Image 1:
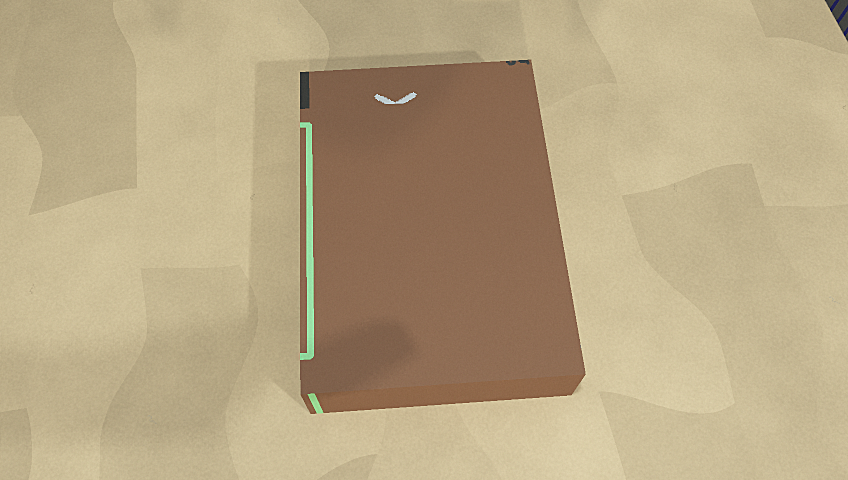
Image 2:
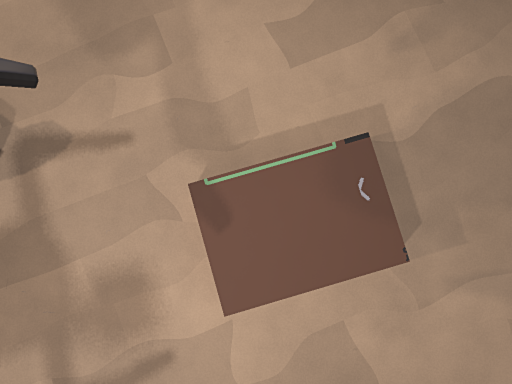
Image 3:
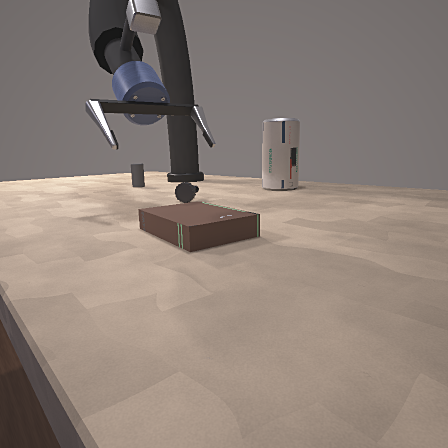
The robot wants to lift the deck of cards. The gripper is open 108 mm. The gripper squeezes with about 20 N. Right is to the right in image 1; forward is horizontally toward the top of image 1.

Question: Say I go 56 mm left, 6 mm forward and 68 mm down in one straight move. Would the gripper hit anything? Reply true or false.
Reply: false
